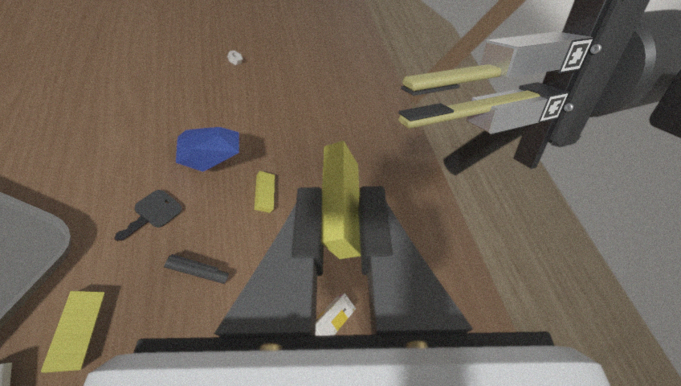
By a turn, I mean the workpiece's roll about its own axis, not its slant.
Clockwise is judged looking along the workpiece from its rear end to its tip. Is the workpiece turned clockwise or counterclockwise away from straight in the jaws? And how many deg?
counterclockwise, 23°

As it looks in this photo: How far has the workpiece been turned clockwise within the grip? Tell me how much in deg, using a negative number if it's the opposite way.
-23

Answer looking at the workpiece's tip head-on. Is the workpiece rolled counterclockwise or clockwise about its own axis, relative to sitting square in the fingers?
clockwise
